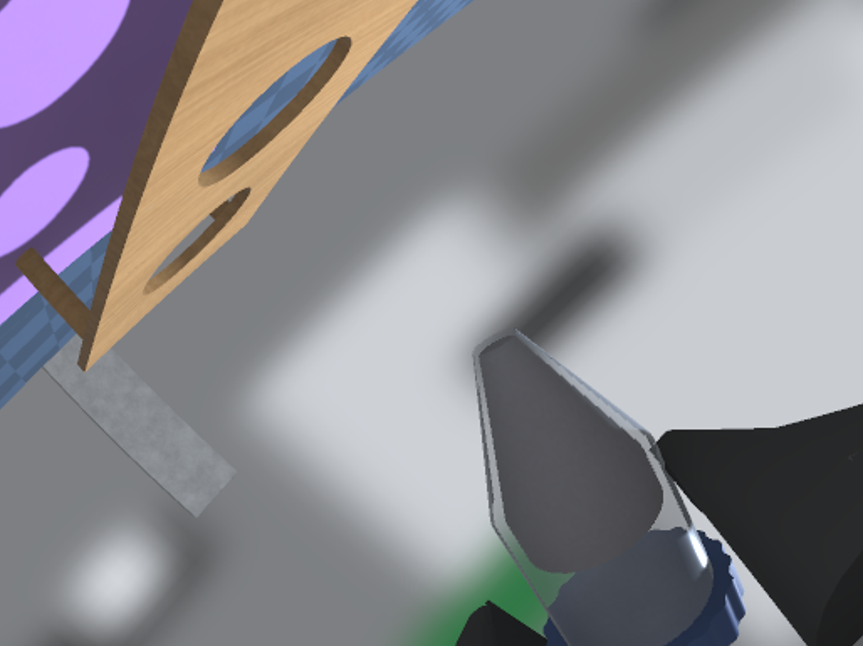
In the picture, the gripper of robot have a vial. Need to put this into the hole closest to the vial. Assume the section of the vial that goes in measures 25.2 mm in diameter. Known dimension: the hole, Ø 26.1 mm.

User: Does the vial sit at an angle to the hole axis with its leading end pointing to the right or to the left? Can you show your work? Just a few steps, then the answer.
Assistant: Leading end at (494, 341)
50 mm back along its center line: (641, 607)
If it were straight, that would be at (703, 561)
The difference has a component of 77.0 px to the left
At about 6.48 px/mm, that's 77.0 / 6.48 = 11.9 mm
Its back end leans asin(11.9 / 50) = 14° that way, so its leading end points to the right
Answer: right
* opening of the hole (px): (275, 112)
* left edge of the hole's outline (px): (202, 187)
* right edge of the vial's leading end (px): (515, 328)
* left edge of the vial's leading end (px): (472, 354)
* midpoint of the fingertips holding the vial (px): (602, 556)
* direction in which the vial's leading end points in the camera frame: [-0.50, -0.85, -0.14]
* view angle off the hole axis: 79 degrees
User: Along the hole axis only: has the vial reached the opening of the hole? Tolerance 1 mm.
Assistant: no
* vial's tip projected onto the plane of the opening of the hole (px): (272, 114)
